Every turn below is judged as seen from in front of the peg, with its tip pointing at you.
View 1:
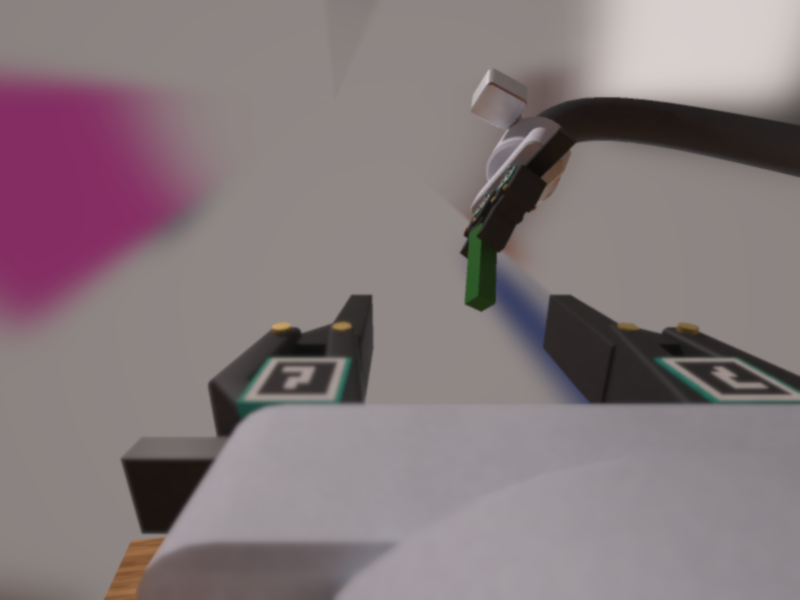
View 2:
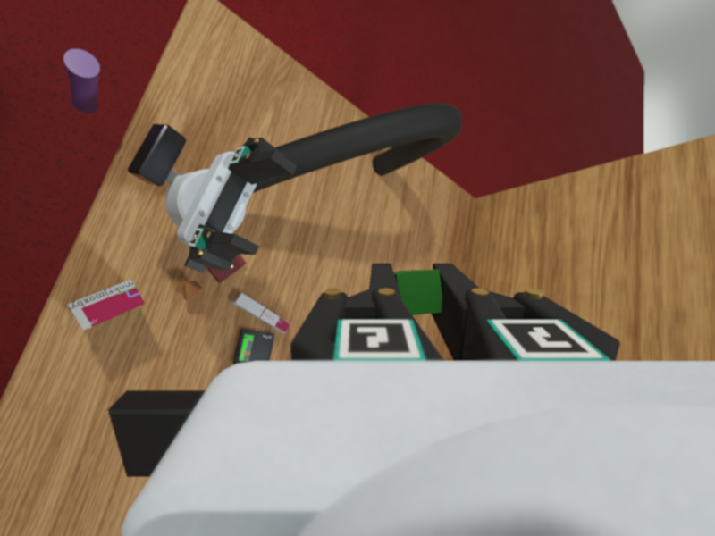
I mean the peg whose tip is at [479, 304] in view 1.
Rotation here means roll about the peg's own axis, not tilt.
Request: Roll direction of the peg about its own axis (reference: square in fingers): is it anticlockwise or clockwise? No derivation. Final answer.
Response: Clockwise
